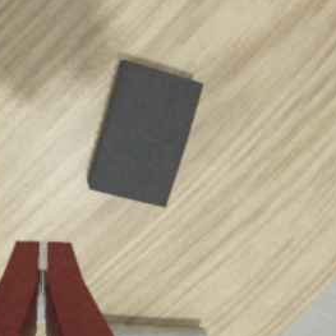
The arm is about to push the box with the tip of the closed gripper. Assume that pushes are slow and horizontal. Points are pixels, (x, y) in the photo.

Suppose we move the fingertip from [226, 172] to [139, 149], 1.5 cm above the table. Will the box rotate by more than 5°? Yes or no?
Yes
